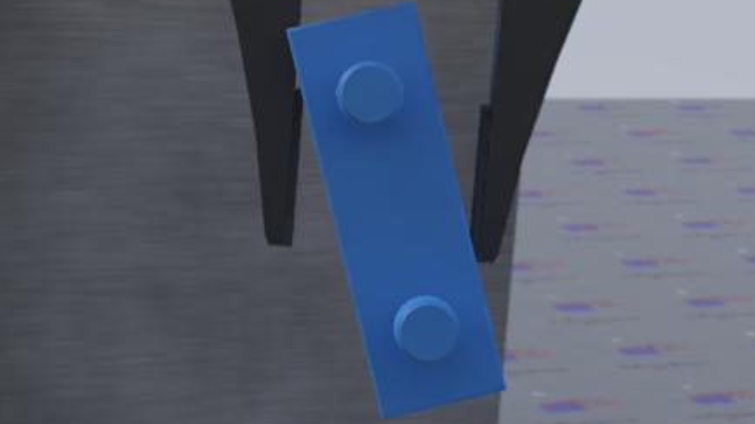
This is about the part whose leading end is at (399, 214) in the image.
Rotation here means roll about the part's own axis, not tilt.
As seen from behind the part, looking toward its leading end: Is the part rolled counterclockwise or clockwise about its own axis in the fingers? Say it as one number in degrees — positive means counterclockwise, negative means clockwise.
-18
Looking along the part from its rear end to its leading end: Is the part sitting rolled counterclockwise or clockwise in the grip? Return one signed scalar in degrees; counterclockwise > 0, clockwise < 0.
-18
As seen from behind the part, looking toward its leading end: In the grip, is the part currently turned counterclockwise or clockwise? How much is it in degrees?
Clockwise, 18°
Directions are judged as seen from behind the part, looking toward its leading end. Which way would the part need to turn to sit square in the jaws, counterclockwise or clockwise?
Counterclockwise
